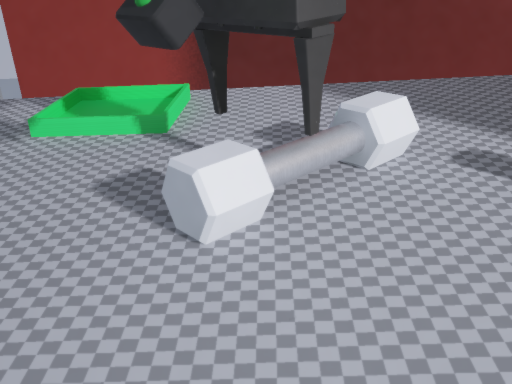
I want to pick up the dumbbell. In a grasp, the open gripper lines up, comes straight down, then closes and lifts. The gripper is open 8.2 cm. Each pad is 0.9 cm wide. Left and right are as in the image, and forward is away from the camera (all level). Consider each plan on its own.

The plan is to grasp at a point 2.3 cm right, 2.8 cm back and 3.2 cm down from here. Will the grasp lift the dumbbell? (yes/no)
yes

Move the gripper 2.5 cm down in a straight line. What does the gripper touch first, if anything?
The dumbbell
